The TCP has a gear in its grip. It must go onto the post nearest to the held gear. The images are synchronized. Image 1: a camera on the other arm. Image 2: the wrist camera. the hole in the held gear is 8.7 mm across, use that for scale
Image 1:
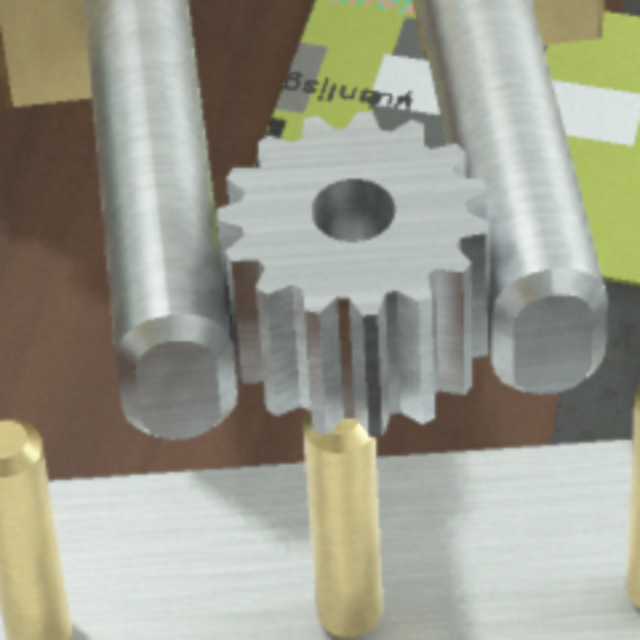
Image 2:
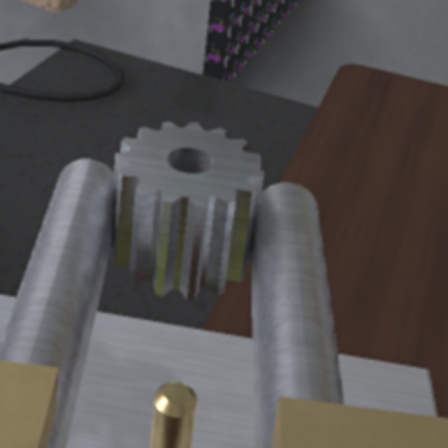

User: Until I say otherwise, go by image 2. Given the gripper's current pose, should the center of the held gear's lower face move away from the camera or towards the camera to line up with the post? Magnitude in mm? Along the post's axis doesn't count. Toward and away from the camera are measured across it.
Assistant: towards, 9.3 mm
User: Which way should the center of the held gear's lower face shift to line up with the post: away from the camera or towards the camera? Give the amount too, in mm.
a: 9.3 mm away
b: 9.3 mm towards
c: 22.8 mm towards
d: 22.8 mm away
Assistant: b
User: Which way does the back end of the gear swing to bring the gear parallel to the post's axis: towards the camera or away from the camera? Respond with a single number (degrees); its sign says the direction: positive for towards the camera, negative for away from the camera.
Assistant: 0.0
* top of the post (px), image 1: [338, 415]
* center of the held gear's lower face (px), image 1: [359, 332]
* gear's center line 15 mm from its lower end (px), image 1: [354, 238]
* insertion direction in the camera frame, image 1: [0.05, 0.75, 0.66]
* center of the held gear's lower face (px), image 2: [180, 247]
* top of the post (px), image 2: [176, 392]
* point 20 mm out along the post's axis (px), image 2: [185, 307]
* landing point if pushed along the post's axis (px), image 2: [169, 354]
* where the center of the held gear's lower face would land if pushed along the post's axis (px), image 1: [366, 479]
